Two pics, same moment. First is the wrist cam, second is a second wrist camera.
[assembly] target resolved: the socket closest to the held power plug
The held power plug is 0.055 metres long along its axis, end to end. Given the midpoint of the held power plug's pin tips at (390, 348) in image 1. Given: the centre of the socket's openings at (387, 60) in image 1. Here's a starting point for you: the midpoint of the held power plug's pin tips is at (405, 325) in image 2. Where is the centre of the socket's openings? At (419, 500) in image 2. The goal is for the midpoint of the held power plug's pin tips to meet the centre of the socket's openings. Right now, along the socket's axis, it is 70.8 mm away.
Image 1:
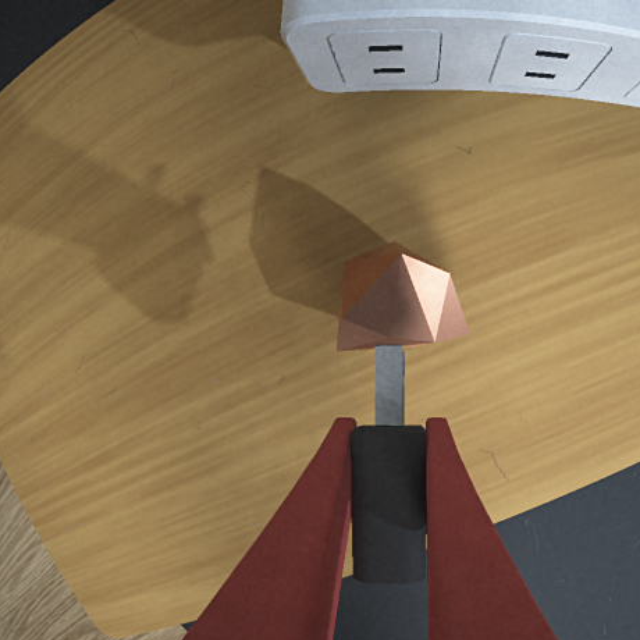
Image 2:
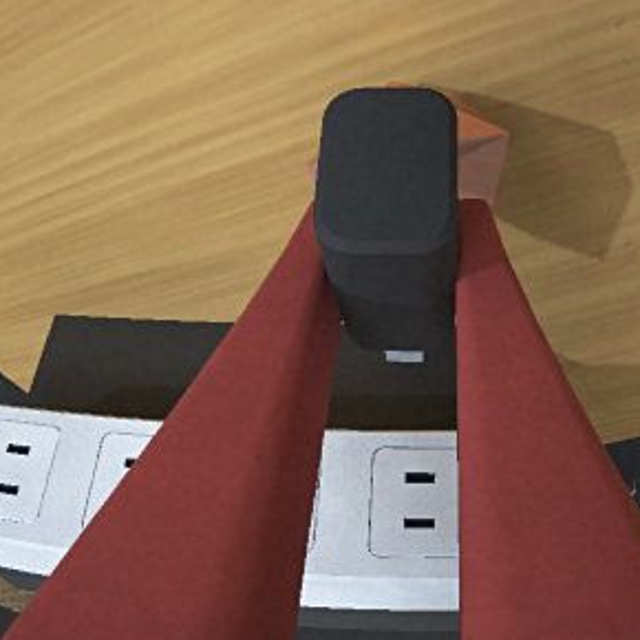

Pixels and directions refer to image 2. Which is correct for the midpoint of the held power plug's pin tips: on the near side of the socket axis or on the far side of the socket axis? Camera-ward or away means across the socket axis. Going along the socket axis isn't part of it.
far side

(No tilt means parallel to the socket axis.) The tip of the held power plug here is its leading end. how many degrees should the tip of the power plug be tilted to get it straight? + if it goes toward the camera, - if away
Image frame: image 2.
+13.8°

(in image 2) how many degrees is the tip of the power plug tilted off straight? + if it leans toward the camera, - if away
-13.8°
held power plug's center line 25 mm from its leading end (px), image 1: (390, 452)
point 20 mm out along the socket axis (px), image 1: (386, 134)
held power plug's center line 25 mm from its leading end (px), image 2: (398, 266)
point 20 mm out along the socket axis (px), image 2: (416, 468)
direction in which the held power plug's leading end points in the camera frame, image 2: [0.00, 0.53, 0.85]
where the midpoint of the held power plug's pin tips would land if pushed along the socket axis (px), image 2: (418, 481)
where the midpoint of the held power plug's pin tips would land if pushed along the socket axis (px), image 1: (389, 69)

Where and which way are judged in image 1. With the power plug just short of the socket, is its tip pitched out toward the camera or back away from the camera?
Back away from the camera
